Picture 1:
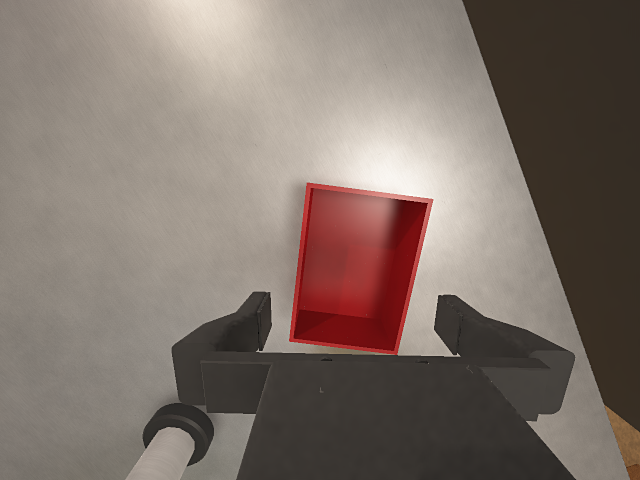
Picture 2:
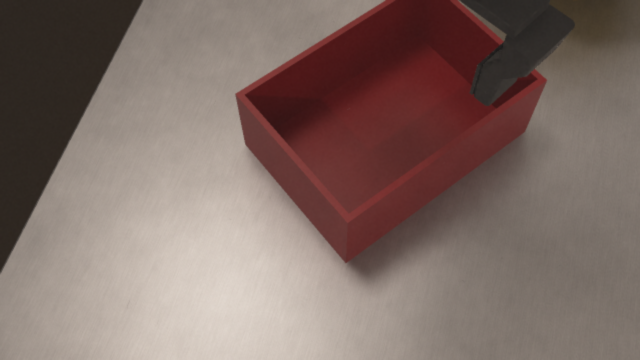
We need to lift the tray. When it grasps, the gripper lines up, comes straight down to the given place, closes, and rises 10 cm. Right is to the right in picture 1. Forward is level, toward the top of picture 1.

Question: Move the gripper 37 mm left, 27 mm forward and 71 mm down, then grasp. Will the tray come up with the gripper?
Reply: No.

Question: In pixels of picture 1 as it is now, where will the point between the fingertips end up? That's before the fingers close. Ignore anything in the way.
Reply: (302, 240)
